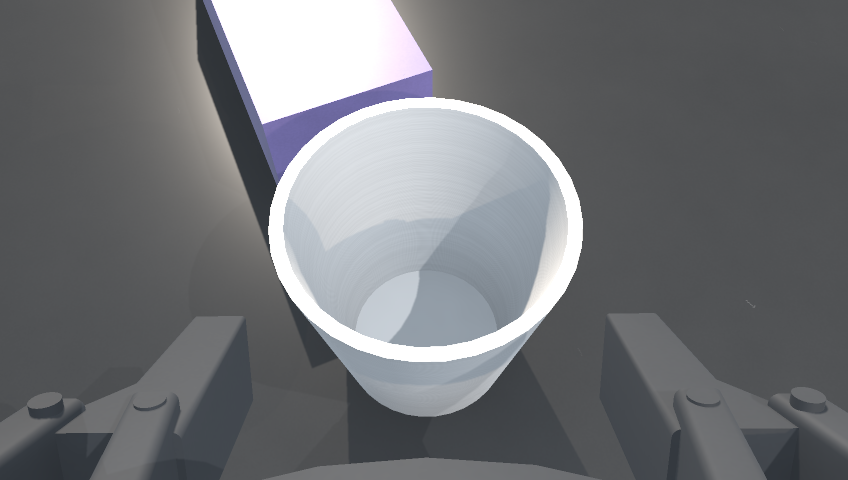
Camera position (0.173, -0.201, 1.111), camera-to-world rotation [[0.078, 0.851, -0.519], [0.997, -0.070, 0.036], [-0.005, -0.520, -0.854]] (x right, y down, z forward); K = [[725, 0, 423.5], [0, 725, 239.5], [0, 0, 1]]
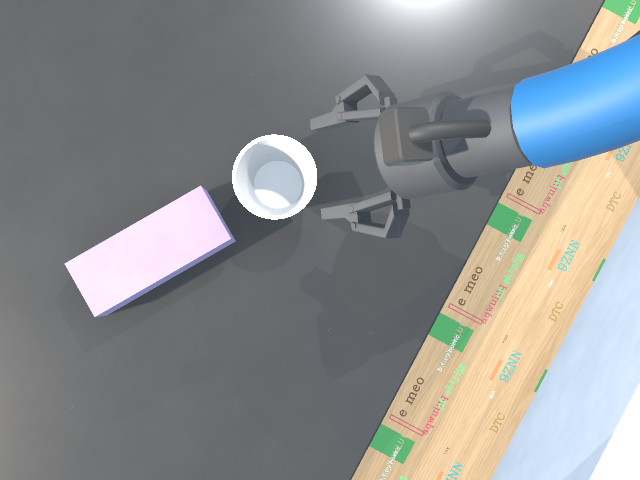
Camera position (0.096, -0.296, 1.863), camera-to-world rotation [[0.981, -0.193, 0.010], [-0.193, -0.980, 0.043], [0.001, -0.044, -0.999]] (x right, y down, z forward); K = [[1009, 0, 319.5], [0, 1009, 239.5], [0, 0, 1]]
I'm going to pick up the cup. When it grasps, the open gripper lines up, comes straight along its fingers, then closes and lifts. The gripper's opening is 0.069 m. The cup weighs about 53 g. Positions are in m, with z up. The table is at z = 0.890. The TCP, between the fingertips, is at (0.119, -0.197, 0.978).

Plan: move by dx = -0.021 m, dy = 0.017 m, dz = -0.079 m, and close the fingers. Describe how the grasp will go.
A finger hits the cup on the way in.
